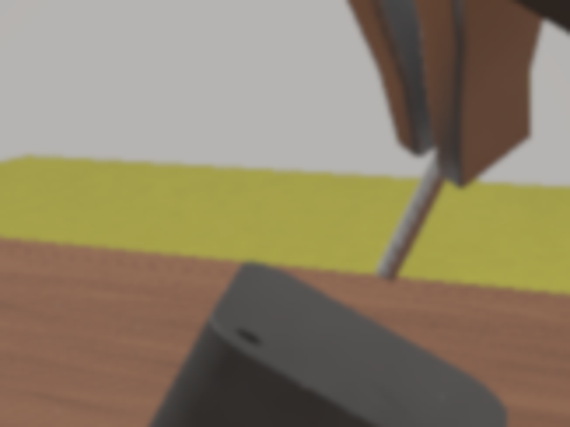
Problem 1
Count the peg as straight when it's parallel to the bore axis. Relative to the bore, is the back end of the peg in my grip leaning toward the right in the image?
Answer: No

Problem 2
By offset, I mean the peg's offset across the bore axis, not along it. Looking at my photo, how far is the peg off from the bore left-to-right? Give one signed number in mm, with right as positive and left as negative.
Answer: +15.6 mm

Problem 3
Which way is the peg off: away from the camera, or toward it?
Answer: away
